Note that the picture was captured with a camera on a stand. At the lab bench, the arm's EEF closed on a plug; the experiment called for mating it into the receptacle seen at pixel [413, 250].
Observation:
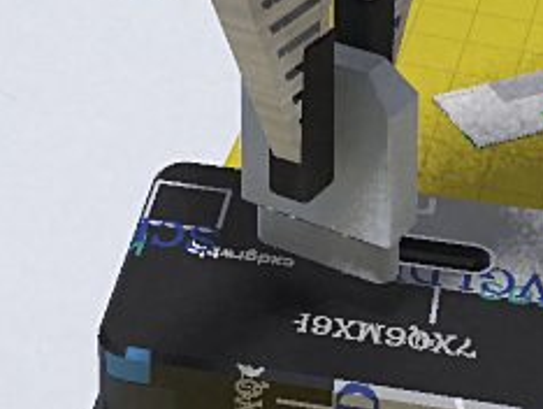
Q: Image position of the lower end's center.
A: (327, 254)
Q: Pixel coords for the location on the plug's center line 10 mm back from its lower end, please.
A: (327, 204)
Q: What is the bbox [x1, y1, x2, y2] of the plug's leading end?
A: [258, 226, 399, 284]
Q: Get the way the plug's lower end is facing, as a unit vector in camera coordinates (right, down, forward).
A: [0.02, 0.95, 0.30]
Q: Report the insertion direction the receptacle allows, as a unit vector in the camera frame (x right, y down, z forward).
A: [0.00, 0.91, 0.41]
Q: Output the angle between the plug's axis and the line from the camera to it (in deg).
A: 58 degrees
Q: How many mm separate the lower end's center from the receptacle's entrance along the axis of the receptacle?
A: 7 mm
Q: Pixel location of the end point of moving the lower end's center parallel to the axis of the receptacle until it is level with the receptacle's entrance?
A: (326, 284)
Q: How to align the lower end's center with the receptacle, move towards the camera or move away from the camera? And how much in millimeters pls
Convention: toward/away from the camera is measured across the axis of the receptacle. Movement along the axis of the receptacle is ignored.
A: away, 11 mm
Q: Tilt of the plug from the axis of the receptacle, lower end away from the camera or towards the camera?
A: towards
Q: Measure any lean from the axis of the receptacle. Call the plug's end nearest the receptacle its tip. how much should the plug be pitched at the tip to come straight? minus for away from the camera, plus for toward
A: -6°
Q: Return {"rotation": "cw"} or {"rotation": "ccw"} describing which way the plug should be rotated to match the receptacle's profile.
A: {"rotation": "ccw"}
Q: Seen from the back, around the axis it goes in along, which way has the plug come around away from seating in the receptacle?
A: Clockwise
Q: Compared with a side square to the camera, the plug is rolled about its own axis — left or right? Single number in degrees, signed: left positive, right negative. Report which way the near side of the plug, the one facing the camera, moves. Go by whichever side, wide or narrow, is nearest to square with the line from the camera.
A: +31
